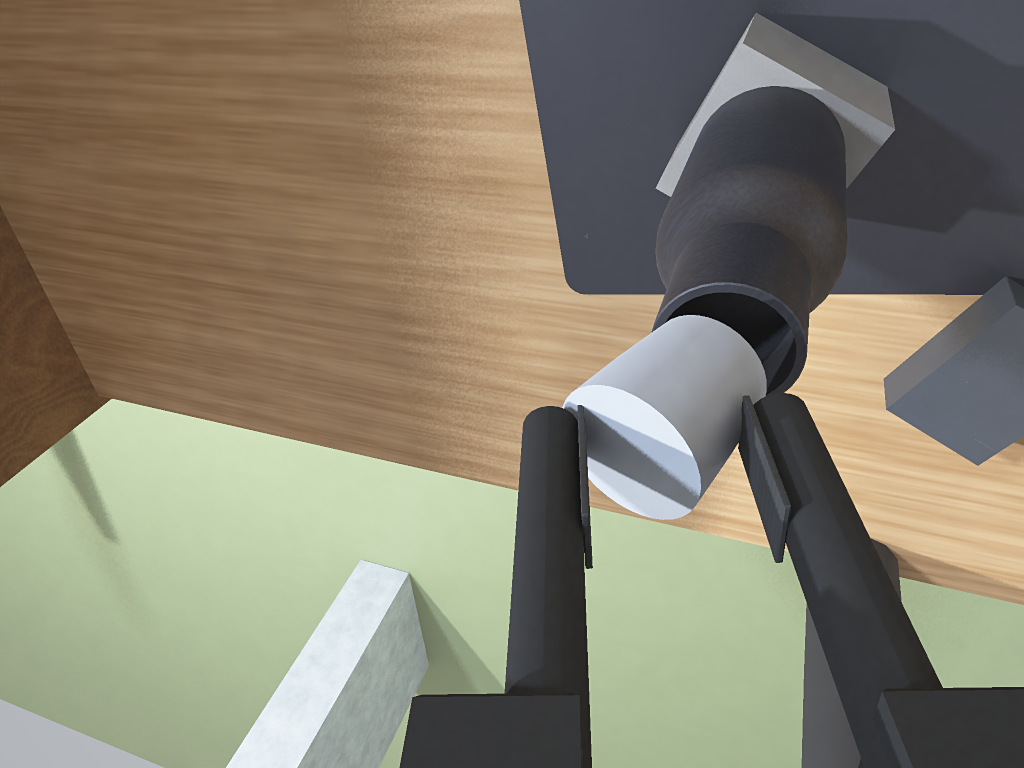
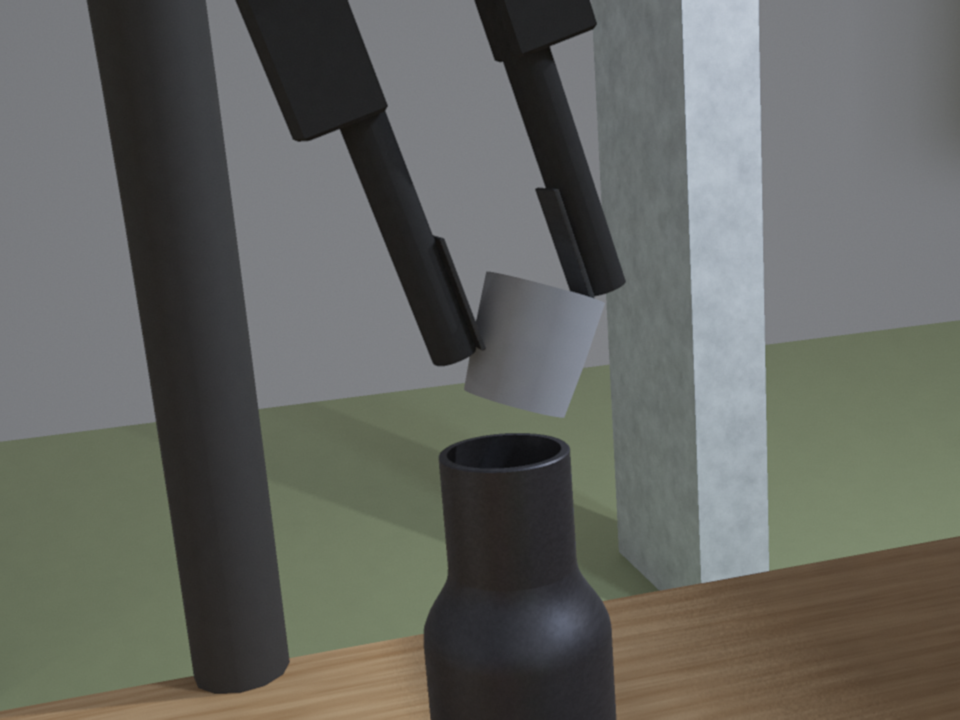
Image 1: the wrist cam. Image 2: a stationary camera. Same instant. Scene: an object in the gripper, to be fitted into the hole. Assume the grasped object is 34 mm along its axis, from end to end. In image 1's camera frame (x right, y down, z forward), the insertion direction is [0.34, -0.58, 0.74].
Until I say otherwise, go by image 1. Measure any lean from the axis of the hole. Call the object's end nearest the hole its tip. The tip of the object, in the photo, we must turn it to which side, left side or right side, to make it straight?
left

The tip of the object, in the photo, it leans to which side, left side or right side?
right

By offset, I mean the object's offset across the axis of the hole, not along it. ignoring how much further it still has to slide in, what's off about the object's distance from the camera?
it's too close

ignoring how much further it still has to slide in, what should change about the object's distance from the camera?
make it farther

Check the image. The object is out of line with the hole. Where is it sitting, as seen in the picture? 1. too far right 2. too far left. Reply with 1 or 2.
2

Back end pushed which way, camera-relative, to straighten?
Toward the camera.

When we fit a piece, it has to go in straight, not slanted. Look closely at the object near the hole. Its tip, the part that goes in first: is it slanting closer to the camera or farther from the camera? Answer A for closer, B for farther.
A
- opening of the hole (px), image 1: (725,350)
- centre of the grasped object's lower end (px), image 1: (706,370)
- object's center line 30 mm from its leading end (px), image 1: (637,442)
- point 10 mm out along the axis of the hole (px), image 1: (720,372)
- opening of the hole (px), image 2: (503,450)
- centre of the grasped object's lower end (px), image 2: (514,402)
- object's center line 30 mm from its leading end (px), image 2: (541,302)
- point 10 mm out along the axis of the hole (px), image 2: (501,417)
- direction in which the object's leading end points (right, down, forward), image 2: [-0.26, 0.96, 0.04]
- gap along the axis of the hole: 14.8 mm
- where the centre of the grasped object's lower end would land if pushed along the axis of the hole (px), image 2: (517,452)
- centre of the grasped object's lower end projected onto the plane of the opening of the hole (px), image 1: (714,337)

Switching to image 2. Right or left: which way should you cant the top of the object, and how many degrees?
Left, 19 degrees

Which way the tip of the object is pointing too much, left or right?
It points too much to the left.

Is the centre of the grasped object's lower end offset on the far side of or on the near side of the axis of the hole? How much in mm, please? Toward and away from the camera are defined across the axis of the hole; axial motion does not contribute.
near side, 2.6 mm

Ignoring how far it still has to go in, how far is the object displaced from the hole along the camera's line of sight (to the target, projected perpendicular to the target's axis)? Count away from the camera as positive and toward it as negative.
-2.6 mm
